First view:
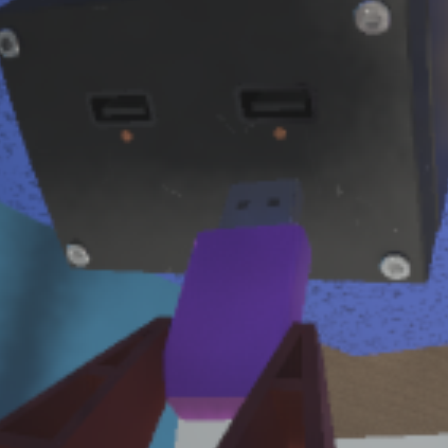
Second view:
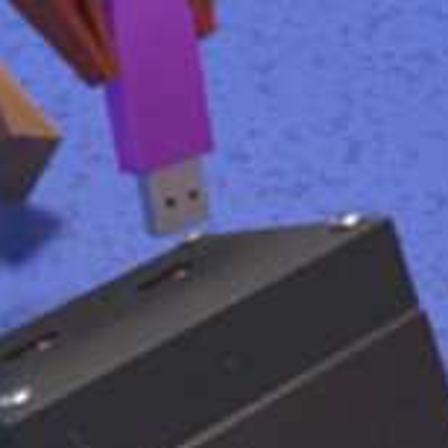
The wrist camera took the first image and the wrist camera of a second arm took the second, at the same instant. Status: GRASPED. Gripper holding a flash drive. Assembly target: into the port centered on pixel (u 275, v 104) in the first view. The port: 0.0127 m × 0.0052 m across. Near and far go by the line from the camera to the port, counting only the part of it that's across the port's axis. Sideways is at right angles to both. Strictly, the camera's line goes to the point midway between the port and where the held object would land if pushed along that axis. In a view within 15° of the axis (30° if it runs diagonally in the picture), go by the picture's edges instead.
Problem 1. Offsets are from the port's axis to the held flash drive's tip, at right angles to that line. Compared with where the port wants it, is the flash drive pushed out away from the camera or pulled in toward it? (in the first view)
Pushed out

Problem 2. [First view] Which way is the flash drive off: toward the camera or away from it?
Away from the camera, 9.5 mm.

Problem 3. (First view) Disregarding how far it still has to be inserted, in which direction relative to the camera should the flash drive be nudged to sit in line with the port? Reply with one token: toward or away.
toward

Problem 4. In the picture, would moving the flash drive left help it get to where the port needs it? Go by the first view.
Yes

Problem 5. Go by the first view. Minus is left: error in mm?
6.5 mm

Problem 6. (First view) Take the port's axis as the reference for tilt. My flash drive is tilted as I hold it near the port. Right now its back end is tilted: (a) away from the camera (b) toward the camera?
a

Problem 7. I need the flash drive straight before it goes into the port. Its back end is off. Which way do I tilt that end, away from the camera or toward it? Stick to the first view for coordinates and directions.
Toward the camera.

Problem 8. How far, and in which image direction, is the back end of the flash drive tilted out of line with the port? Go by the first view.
10.3° to the right

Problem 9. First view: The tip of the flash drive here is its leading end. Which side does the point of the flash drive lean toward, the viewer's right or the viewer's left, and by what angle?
The viewer's left, 10.3°
